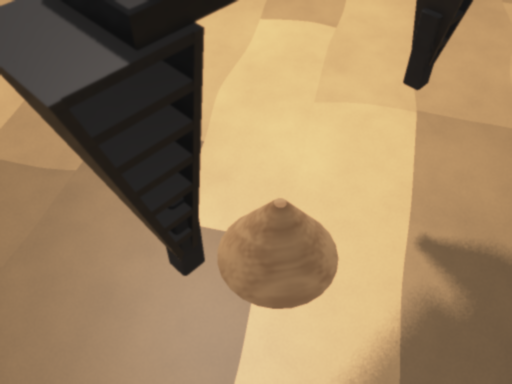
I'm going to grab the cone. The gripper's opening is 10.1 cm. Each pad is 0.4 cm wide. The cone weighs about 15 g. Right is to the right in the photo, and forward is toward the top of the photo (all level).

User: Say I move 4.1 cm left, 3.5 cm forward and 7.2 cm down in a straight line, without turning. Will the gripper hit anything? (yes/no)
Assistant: yes
